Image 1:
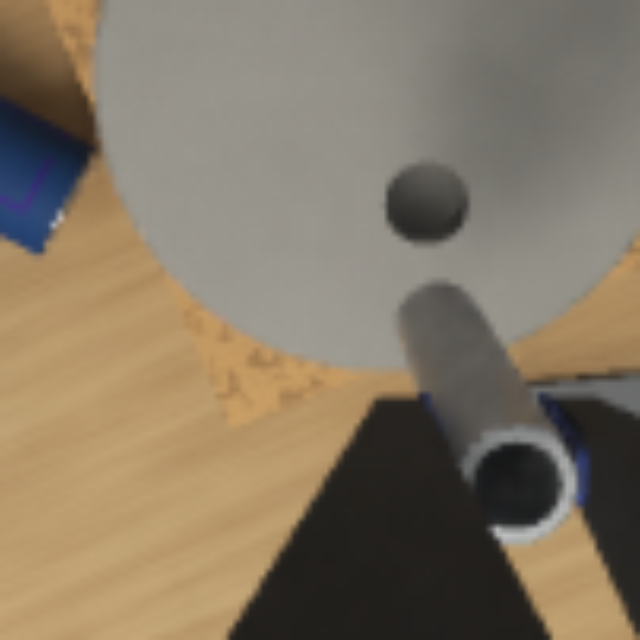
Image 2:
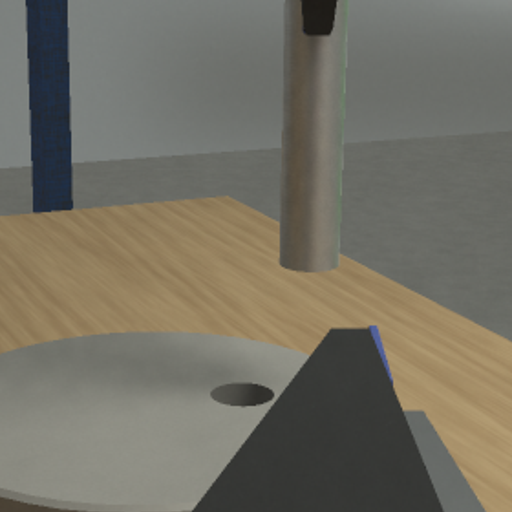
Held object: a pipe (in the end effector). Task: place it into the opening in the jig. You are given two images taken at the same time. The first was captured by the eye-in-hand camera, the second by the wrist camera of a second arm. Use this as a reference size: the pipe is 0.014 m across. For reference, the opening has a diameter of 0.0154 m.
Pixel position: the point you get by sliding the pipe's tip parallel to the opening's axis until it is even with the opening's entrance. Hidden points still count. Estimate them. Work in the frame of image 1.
(419, 285)
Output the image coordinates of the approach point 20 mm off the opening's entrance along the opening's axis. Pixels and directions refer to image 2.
(243, 315)
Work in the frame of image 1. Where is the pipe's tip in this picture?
(438, 324)
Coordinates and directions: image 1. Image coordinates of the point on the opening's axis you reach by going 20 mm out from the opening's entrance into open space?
(438, 220)
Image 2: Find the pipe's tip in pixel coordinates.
(309, 263)
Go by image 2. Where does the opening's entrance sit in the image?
(242, 394)
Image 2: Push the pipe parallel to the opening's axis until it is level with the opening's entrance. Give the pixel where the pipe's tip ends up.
(305, 396)
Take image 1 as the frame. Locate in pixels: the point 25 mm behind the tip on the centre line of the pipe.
(456, 361)
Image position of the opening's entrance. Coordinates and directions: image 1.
(426, 203)
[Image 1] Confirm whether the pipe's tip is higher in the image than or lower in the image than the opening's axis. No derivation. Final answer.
Lower
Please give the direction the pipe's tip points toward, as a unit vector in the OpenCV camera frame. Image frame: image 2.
[-0.02, 0.96, 0.29]
